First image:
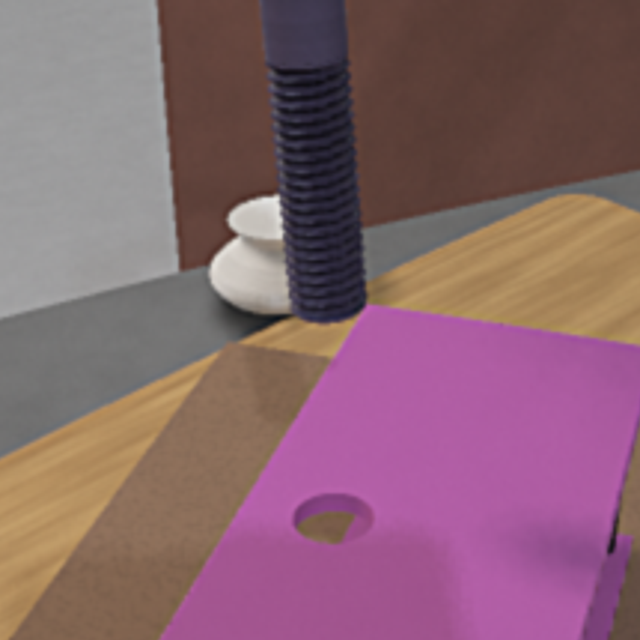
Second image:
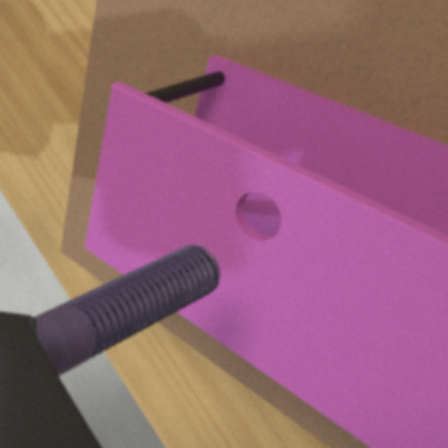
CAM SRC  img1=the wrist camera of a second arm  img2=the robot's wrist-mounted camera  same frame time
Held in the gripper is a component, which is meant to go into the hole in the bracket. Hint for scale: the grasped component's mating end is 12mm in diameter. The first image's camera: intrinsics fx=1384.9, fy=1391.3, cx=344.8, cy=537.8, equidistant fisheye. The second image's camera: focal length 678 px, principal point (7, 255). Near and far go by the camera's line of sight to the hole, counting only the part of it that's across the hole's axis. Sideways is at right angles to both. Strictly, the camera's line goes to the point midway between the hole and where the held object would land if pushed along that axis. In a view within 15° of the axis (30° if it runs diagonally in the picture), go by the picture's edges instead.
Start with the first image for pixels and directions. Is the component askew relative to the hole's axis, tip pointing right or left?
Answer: right

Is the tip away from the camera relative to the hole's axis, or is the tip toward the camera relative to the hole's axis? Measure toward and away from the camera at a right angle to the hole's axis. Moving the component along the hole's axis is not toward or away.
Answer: away

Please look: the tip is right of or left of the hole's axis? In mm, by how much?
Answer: right, 0.3 mm

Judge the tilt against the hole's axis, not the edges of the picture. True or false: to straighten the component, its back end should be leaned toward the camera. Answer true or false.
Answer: true

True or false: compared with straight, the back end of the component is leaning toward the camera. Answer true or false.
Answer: false

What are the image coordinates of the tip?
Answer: (329, 306)

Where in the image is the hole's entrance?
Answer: (333, 517)

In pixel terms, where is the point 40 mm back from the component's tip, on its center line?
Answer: (306, 52)

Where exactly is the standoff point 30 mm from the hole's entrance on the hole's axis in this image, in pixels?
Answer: (328, 357)

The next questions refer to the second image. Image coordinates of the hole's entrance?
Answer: (257, 216)

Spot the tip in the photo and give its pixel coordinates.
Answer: (198, 269)

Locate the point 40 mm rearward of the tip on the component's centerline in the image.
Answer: (71, 333)

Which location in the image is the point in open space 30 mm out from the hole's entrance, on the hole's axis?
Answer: (183, 255)

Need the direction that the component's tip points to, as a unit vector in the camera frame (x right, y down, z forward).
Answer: [0.76, -0.29, 0.58]

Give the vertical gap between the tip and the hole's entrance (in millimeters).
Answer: 34.4 mm

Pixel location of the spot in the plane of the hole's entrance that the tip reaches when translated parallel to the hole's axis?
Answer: (284, 222)

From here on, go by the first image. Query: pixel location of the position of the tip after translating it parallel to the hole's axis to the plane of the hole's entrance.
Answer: (334, 490)

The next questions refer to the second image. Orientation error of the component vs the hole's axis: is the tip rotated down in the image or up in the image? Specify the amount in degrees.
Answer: down, 1°
